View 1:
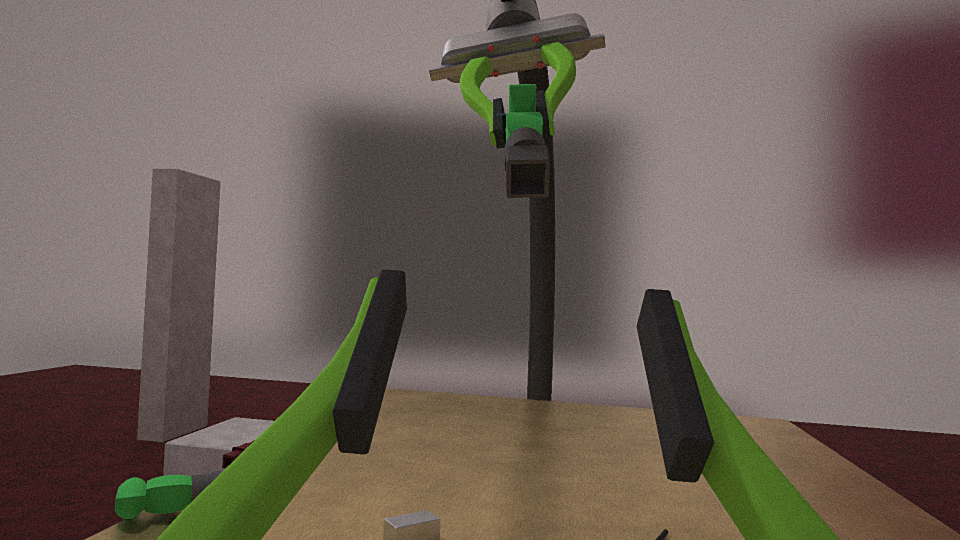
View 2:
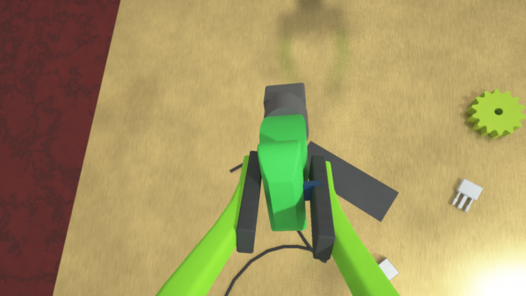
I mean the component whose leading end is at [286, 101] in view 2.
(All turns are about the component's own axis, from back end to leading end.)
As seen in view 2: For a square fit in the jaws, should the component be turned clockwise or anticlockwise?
clockwise
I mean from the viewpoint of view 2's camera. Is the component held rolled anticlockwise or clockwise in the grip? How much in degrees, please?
anticlockwise, 10 degrees
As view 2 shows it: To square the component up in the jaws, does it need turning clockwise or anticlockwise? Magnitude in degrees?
clockwise, 10 degrees
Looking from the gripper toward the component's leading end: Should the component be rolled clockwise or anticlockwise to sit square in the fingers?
clockwise
